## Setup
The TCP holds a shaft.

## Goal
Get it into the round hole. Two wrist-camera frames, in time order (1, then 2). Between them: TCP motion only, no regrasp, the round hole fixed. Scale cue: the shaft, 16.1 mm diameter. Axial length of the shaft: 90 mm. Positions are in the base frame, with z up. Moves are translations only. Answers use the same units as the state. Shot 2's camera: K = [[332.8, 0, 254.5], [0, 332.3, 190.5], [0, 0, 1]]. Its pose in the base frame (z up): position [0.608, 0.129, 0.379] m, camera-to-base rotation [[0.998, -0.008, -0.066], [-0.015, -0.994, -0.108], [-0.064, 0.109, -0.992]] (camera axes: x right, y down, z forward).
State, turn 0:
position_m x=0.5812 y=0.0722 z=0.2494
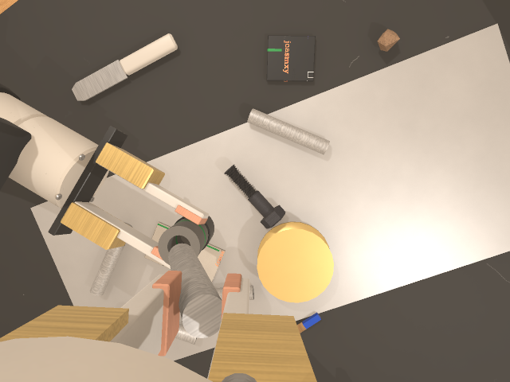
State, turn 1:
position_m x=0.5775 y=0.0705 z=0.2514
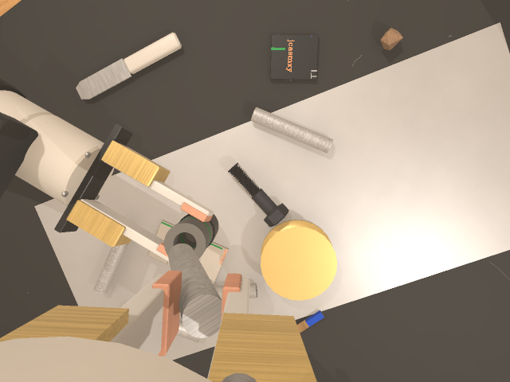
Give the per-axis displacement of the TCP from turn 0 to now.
x=-0.0037 y=-0.0017 z=0.0020
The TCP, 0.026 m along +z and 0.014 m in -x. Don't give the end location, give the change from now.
x=-0.0140 y=0.0000 z=0.0260
